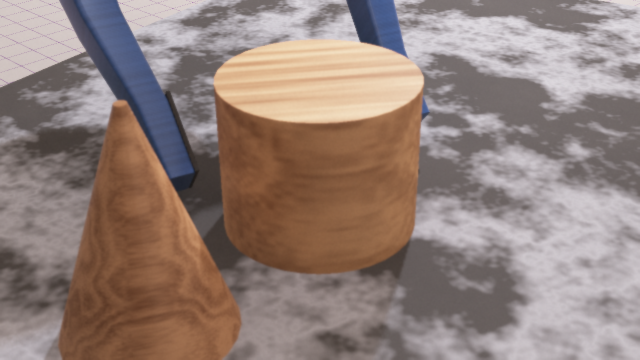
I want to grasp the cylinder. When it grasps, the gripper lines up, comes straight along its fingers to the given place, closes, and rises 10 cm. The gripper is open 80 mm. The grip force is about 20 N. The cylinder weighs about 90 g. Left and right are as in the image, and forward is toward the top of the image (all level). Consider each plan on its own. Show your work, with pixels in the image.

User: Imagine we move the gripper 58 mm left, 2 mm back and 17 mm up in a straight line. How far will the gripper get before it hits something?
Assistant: Path of the gripper's tip: [303, 151] to [132, 110]
Height above the table: 10 mm to 27 mm
Nothing is in the way.
Answer: All the way

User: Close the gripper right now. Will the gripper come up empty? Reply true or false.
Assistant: Open fingertips: [196, 179] and [399, 126]
Their height above the table: 10 mm
Way in: clear.
The fingers overlap it by 13 mm from their tips.
They meet a corner or a slope.
That's too steep for friction to hold.
Answer: true

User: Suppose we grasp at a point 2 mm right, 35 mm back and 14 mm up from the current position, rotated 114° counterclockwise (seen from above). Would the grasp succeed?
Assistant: Open fingertips: [213, 130] and [420, 208]
Their height above the table: 24 mm
Way in: clear.
The fingers overlap it by 33 mm from their tips.
Width at the pads: 60 mm
Once gripped, the pads press on it about 10° from head-on.
Weight: about 90 g
Center of mass: [319, 150]
The pads can hold that.
Answer: Yes.

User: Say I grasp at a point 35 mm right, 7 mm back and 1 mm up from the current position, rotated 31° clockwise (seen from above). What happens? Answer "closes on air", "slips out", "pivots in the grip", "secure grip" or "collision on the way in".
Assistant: Open fingertips: [288, 156] and [523, 160]
Their height above the table: 11 mm
Way in: a finger hits the cylinder at [287, 108].
Answer: collision on the way in

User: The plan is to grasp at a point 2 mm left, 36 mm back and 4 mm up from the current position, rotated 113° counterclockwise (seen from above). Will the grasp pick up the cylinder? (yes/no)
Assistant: Open fingertips: [202, 156] and [402, 239]
Their height above the table: 14 mm
Way in: clear.
The fingers overlap it by 31 mm from their tips.
Width at the pads: 59 mm
Once gripped, the pads press on it about 15° from head-on.
Weight: about 90 g
Center of mass: [319, 150]
The pads can hold that.
Answer: yes

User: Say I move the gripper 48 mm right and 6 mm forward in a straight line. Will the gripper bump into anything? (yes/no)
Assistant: Path of the gripper's tip: [303, 151] to [440, 142]
Height above the table: 10 mm to 10 mm
After 9 mm, a finger hits the cylinder at [225, 168].
Answer: yes
